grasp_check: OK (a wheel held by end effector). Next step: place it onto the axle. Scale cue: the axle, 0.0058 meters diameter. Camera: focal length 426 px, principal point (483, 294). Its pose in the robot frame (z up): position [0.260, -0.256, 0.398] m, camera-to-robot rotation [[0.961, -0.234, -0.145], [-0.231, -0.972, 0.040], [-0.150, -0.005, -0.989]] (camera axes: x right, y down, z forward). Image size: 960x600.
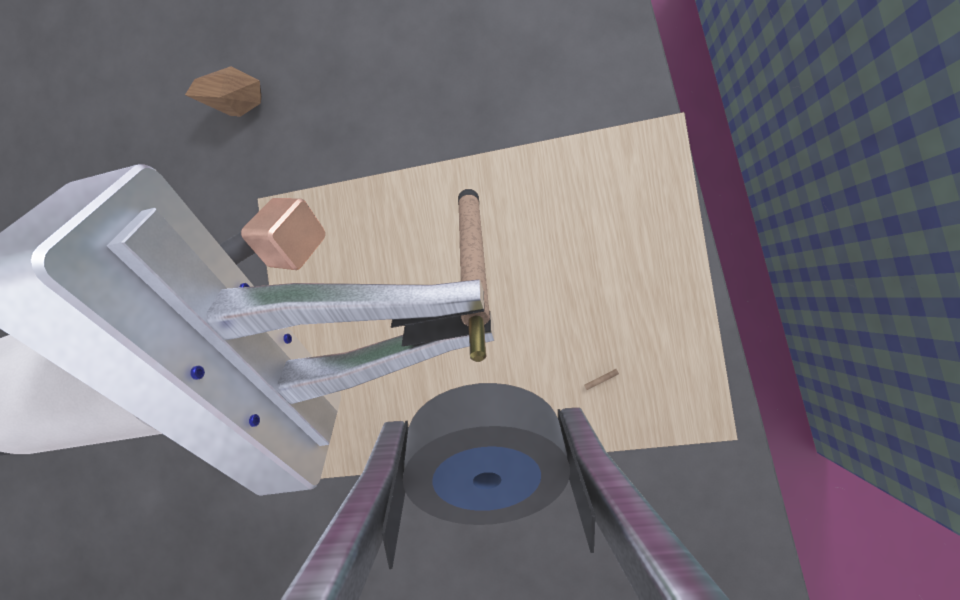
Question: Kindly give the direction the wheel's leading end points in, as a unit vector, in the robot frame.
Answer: [-0.04, 0.59, -0.81]

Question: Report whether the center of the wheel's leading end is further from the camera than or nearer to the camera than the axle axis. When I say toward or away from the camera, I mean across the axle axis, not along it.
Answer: nearer

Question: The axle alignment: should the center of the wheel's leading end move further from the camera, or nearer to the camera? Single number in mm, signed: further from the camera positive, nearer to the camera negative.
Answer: 6

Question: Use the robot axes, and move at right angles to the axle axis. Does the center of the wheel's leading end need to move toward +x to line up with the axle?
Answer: no

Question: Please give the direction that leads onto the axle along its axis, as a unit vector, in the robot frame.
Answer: [0.00, 0.71, -0.71]

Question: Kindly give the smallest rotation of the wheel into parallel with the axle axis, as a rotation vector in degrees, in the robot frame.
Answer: [9, -2, -2]

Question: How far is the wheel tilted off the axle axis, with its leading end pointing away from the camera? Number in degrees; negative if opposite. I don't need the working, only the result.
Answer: 9

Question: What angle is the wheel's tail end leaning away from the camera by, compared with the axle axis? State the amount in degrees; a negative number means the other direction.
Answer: -9
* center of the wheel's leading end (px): (484, 434)
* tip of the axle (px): (478, 358)
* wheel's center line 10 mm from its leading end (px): (486, 465)
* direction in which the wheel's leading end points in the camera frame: [-0.05, -0.56, 0.83]
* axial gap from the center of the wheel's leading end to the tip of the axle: 32 mm
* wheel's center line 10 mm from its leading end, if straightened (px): (486, 469)
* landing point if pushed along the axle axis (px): (478, 348)
